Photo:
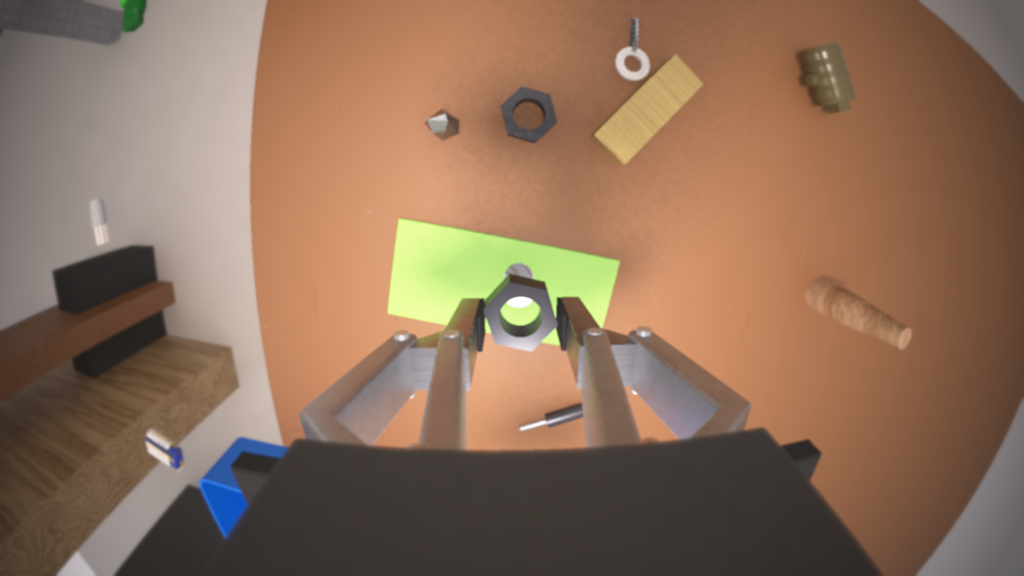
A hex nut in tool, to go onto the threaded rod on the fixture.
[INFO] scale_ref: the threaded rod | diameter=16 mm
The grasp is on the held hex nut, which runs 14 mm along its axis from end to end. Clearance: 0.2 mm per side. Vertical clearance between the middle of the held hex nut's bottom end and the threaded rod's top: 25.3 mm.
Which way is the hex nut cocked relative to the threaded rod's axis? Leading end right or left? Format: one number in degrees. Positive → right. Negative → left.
0
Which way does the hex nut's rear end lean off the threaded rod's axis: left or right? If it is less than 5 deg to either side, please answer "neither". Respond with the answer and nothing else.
neither
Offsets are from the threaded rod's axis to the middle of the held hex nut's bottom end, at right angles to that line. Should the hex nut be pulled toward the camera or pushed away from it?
pushed
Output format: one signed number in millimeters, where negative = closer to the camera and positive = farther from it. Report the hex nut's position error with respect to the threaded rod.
-1
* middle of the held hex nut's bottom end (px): (520, 306)
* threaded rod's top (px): (519, 292)
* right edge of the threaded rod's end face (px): (534, 291)
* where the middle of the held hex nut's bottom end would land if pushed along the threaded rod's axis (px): (519, 289)
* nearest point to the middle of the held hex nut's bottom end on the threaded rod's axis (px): (520, 309)
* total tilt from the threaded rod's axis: 0 deg
